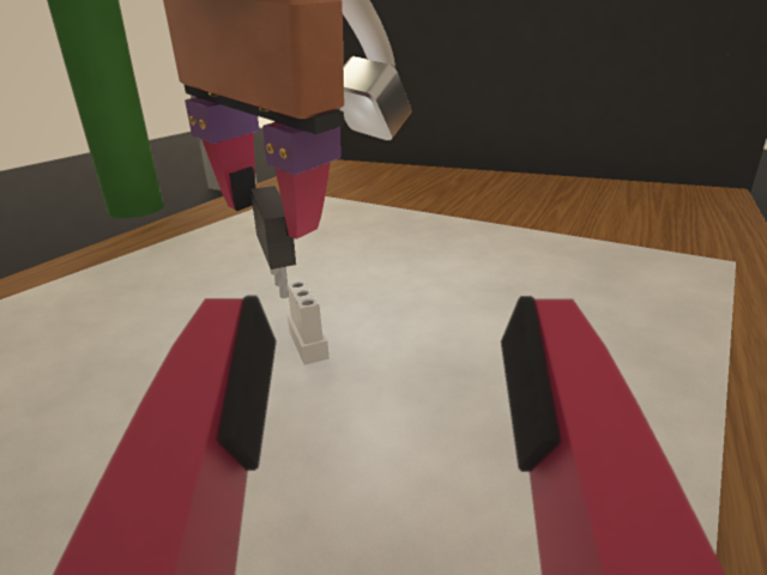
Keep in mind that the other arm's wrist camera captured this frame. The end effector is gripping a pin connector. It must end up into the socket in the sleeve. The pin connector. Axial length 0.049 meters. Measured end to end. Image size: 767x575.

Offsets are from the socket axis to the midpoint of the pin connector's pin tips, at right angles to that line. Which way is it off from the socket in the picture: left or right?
Left
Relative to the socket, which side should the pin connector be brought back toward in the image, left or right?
Right
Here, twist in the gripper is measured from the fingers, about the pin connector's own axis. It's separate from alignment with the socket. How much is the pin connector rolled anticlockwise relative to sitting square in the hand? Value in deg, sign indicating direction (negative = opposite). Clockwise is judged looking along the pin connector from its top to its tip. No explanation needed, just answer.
-28
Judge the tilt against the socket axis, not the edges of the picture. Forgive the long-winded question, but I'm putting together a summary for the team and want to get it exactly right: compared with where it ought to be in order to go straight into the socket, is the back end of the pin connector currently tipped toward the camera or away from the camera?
Toward
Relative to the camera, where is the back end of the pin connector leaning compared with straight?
Toward the camera
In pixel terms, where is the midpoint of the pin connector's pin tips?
(279, 283)
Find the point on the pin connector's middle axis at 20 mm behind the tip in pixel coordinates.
(275, 252)
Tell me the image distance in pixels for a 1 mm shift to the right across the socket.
1.8
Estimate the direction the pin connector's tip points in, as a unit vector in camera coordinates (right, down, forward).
[-0.02, 0.82, 0.57]
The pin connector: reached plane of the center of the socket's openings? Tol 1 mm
no
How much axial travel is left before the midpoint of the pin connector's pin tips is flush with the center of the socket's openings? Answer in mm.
8.8 mm
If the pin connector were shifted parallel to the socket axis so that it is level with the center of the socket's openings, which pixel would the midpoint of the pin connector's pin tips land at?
(281, 298)
